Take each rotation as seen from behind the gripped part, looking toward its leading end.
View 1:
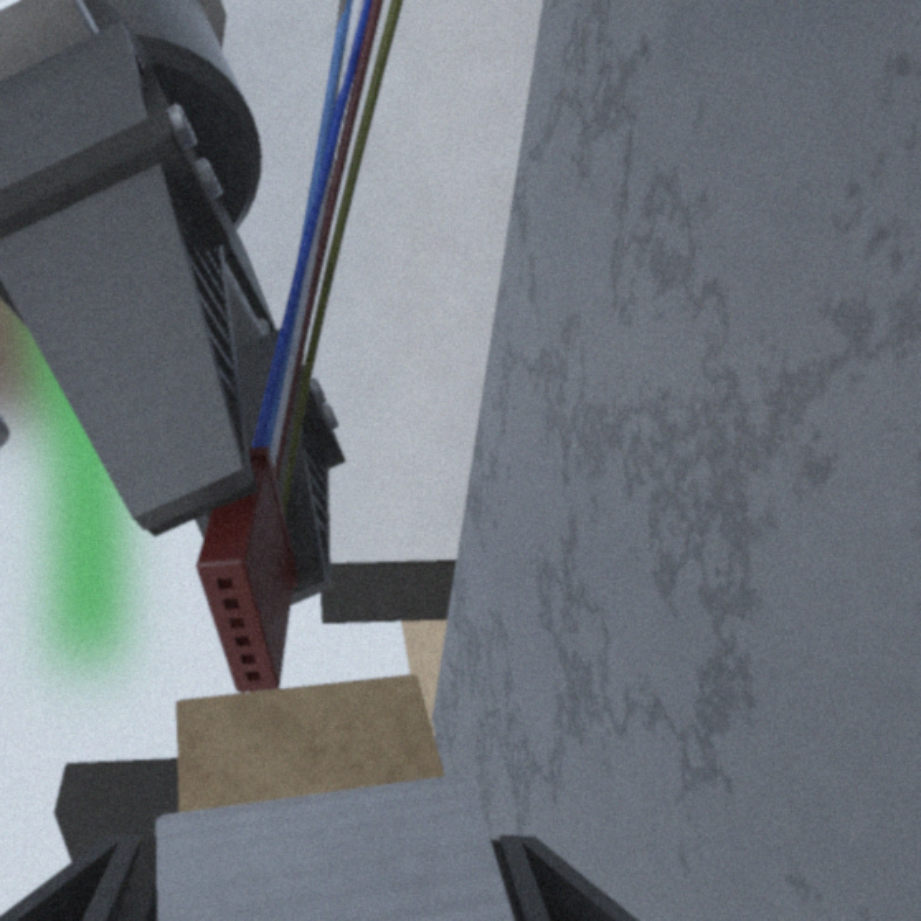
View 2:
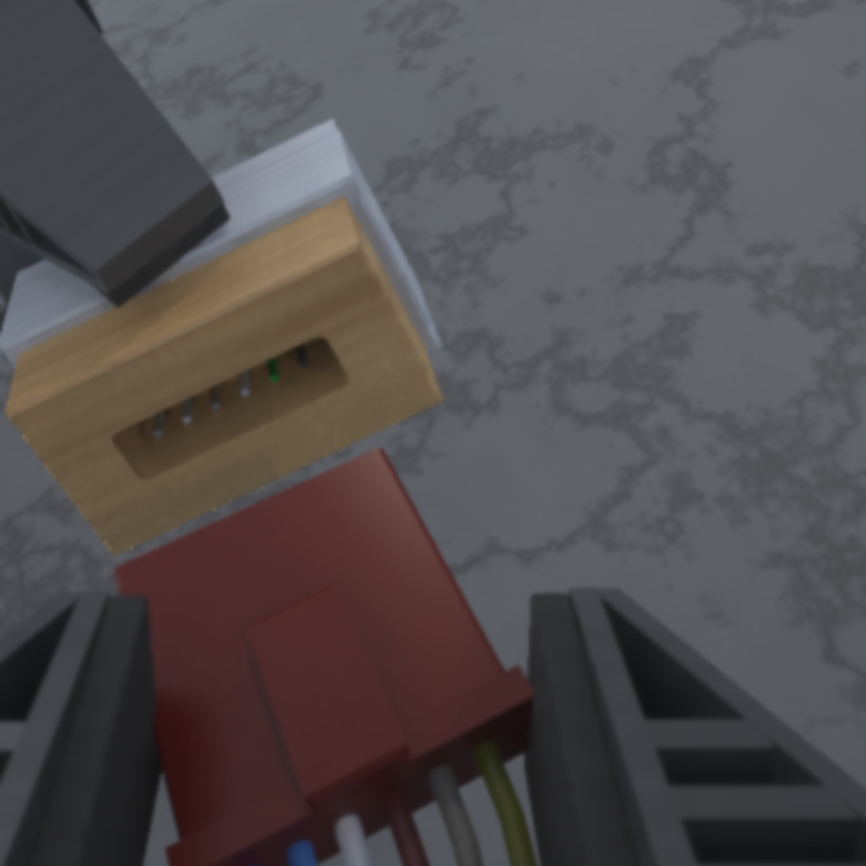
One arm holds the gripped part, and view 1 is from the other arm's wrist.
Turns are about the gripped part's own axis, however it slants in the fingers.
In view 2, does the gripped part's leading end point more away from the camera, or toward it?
away

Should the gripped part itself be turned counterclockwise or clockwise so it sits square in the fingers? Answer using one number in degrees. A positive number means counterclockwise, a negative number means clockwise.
-9
